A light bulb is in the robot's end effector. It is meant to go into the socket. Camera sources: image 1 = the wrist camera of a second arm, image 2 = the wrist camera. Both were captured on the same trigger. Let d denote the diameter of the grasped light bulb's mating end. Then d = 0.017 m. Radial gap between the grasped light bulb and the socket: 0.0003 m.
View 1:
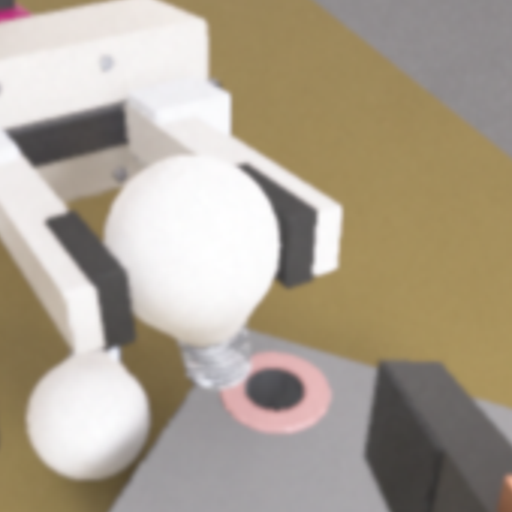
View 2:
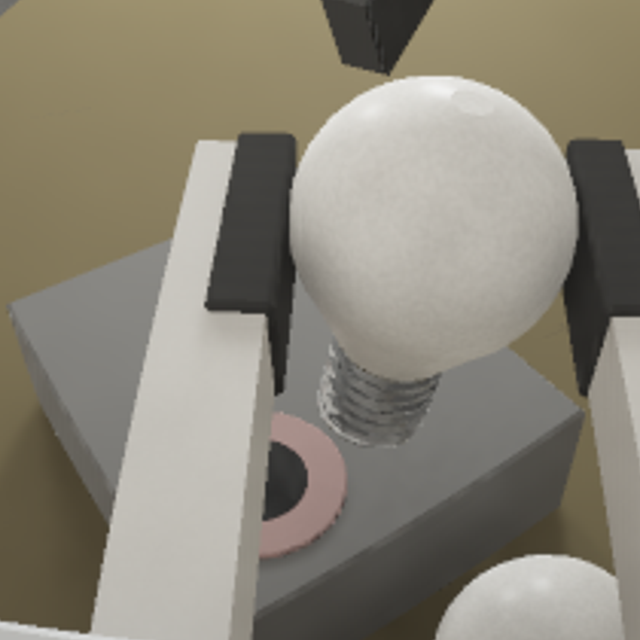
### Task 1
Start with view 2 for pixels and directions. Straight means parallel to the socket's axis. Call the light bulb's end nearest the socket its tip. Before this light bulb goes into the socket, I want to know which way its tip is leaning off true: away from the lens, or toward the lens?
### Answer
Away from the lens
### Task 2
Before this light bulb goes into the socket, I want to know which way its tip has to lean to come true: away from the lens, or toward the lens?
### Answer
Toward the lens
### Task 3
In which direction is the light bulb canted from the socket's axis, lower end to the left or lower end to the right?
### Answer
left
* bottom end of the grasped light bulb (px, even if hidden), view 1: (219, 366)
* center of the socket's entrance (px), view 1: (274, 388)
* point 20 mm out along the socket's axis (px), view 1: (281, 335)
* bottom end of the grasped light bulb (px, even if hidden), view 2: (369, 407)
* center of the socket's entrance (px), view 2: (255, 478)
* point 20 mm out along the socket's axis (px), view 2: (245, 404)
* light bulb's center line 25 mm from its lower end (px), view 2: (408, 295)
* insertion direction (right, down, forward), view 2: [-0.03, 0.84, 0.54]
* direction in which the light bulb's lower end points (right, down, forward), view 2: [-0.23, 0.81, 0.54]
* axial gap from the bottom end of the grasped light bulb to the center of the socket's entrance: 18.5 mm
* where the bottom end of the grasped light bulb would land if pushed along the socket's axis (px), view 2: (368, 476)
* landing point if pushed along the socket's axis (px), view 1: (218, 414)
